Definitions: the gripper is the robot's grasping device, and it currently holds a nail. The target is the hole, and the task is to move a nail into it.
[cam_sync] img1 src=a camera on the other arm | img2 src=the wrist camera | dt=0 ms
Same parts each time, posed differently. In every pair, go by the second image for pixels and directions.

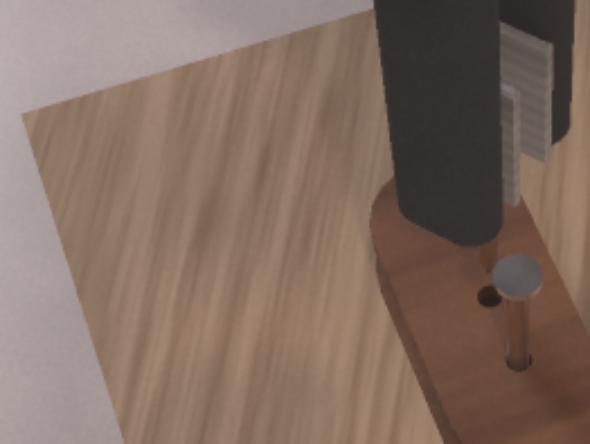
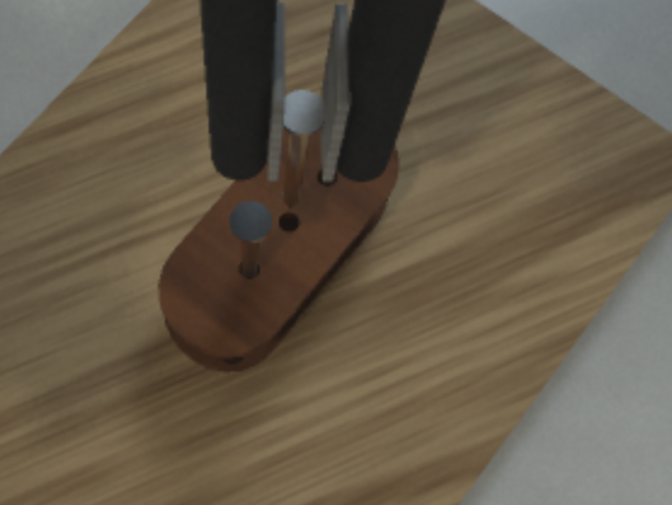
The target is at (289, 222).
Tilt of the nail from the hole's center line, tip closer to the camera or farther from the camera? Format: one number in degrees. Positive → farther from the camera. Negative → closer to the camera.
0

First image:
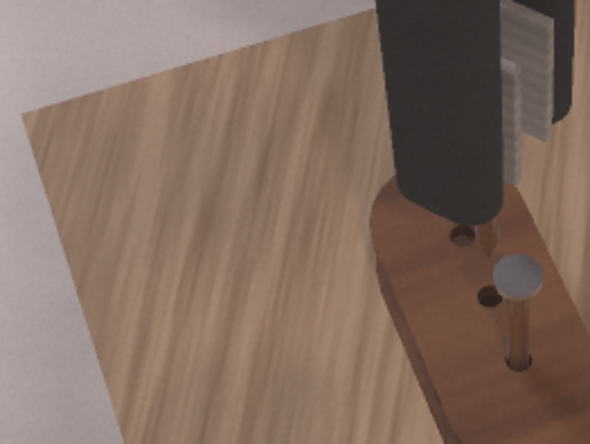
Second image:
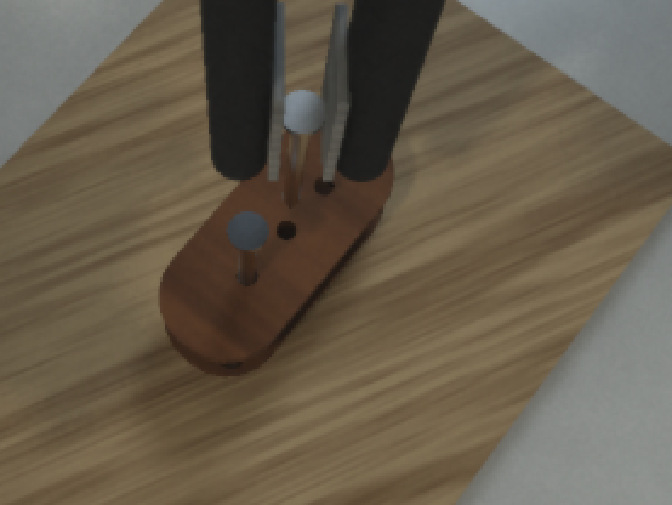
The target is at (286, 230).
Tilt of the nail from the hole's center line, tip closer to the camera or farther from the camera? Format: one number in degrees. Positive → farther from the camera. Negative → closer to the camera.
0
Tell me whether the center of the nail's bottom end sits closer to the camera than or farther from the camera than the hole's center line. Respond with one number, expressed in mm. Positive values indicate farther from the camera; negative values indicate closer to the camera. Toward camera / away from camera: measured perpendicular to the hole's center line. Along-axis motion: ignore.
0.2

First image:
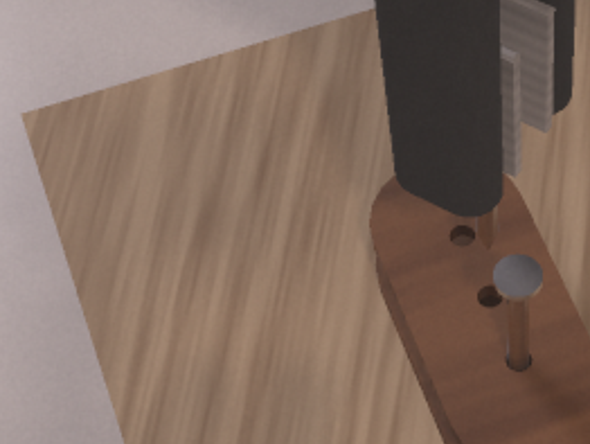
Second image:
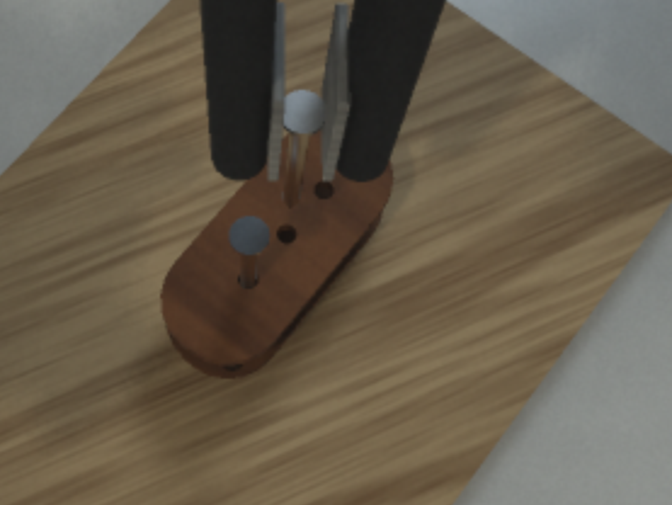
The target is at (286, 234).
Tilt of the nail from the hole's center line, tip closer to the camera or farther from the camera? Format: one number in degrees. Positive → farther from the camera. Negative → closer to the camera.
0
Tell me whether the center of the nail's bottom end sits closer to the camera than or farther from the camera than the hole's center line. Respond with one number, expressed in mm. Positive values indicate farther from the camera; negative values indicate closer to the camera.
0.0

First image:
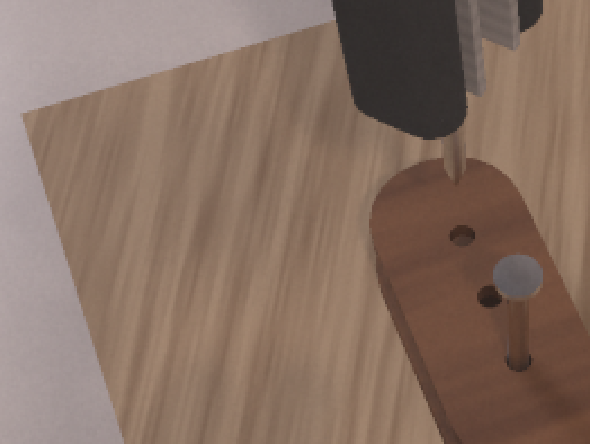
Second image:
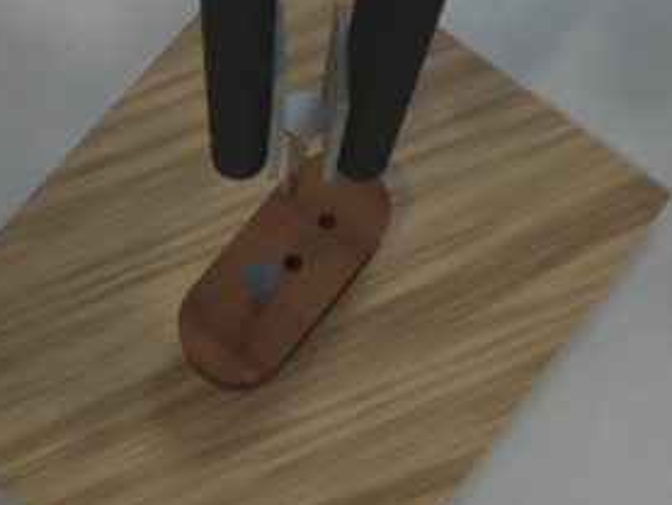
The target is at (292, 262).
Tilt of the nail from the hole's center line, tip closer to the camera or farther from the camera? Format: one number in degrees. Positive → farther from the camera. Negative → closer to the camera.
0
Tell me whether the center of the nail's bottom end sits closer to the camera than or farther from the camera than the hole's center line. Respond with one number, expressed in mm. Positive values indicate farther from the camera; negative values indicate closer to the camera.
2.9

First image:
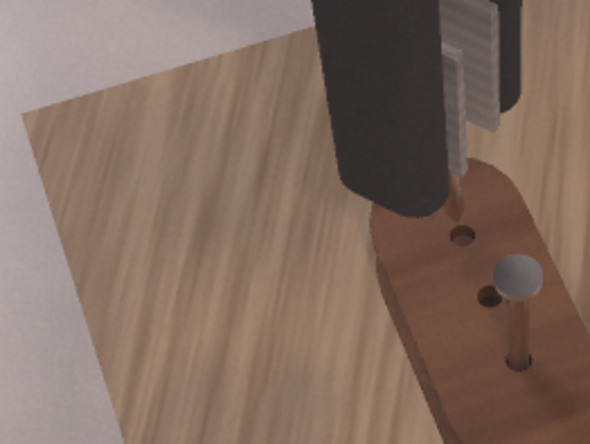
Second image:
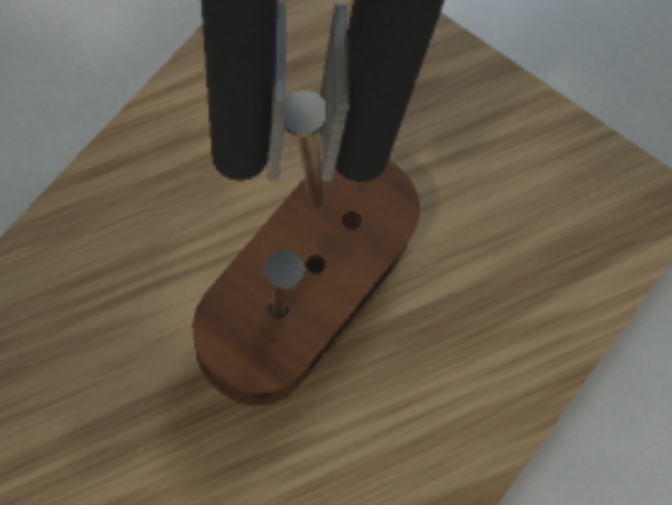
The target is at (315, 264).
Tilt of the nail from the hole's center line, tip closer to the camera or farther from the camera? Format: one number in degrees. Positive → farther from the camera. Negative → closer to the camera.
2
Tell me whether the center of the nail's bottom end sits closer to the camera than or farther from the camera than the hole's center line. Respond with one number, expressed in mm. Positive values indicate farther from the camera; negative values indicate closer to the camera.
4.0
